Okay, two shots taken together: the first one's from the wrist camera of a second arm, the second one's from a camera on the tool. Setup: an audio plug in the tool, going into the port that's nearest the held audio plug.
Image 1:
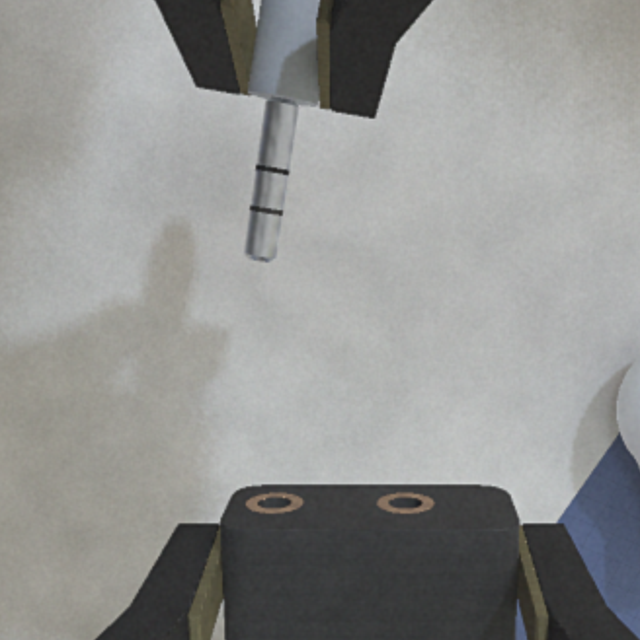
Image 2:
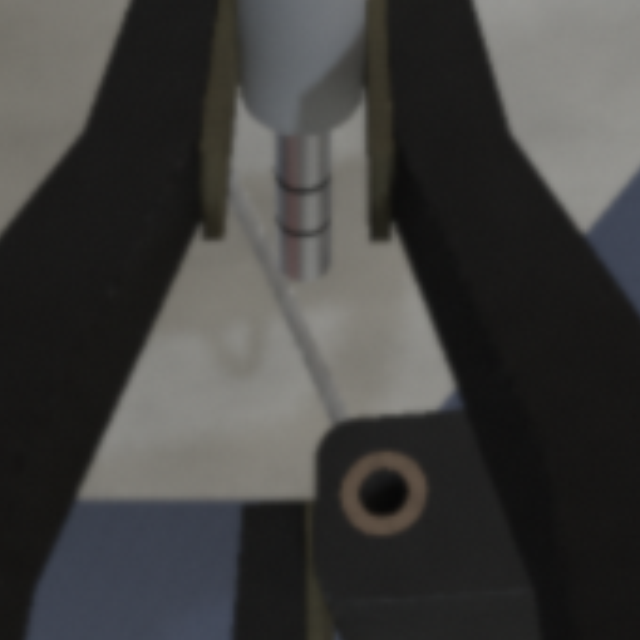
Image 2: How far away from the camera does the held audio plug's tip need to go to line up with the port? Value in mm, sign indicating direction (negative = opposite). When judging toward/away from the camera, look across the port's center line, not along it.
-4.3

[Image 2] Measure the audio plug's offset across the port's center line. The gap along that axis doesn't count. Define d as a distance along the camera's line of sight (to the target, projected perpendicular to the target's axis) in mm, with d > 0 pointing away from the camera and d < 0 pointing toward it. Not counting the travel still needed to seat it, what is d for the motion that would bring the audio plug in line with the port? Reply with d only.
-4.3

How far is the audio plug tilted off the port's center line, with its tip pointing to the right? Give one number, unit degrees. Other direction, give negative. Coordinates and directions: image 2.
-10

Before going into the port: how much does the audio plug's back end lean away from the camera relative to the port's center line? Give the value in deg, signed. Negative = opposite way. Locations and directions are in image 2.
0
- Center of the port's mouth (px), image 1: [274, 503]
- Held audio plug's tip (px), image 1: [259, 260]
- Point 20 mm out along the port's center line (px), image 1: [271, 404]
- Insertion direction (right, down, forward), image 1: [0.00, 0.97, 0.22]
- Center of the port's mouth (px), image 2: [383, 492]
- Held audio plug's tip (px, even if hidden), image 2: [303, 264]
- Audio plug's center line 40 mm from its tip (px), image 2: [301, 21]
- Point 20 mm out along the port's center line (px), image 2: [359, 414]
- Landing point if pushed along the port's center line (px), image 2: [367, 466]
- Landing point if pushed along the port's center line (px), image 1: [266, 496]

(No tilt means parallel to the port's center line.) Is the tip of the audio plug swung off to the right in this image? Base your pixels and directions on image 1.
No.

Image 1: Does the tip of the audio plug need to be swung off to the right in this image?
Yes.
